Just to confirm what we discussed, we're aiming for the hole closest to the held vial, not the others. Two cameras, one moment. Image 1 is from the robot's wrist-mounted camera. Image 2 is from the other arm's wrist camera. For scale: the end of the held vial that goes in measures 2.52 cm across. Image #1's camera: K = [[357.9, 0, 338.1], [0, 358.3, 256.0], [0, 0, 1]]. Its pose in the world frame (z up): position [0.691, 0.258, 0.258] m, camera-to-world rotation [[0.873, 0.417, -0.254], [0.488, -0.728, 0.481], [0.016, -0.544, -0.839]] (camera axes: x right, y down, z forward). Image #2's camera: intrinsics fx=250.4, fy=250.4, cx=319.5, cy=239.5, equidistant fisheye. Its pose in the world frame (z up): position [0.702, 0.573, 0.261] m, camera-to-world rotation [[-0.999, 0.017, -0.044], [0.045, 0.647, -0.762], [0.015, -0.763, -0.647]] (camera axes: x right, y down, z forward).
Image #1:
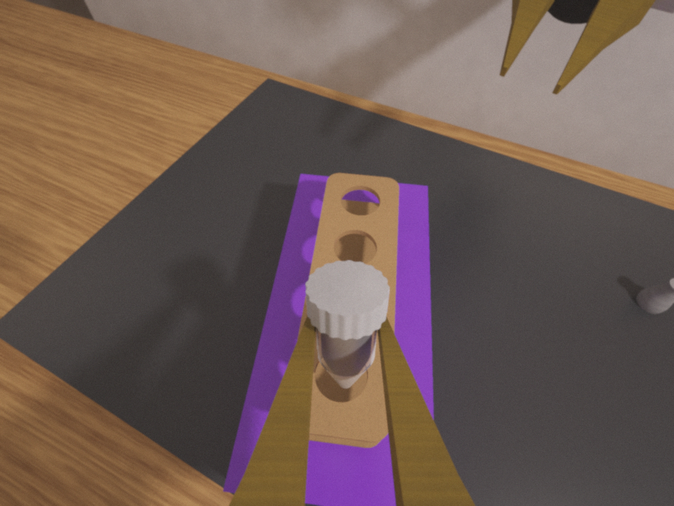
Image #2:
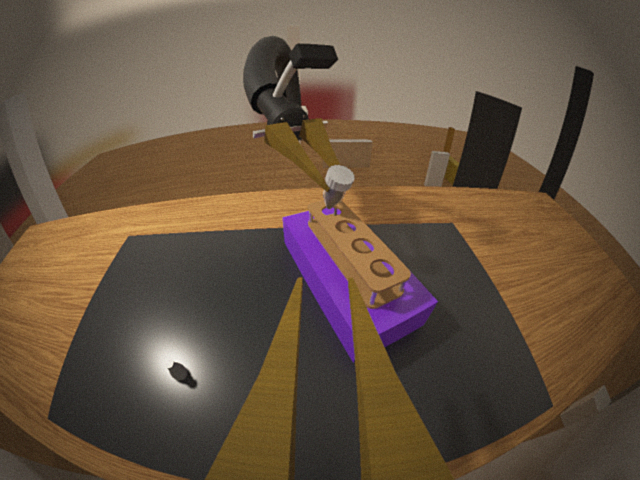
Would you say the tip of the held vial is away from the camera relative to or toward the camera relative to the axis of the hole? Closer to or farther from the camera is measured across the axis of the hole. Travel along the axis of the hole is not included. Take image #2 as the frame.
away

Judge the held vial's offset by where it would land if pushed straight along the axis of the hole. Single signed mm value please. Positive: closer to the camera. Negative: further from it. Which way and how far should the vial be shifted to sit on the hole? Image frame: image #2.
2.6

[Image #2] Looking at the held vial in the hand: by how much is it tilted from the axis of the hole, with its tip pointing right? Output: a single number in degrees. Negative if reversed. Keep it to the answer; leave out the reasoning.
-12

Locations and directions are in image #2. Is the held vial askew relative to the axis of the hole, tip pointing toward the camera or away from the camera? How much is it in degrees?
away, 17 degrees

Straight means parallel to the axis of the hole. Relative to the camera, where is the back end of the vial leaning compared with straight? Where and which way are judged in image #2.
Toward the camera

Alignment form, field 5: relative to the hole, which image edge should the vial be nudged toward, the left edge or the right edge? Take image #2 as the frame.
Right edge
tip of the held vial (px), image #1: [345, 382]
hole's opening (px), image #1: [341, 374]
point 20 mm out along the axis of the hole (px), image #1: [342, 361]
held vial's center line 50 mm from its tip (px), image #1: [346, 306]
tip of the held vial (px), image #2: [328, 207]
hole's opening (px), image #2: [331, 210]
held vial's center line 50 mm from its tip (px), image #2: [338, 181]
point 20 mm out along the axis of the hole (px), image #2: [332, 197]
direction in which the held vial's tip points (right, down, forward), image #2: [-0.21, 0.52, 0.83]
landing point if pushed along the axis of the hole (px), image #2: [328, 209]
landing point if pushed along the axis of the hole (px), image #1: [345, 383]
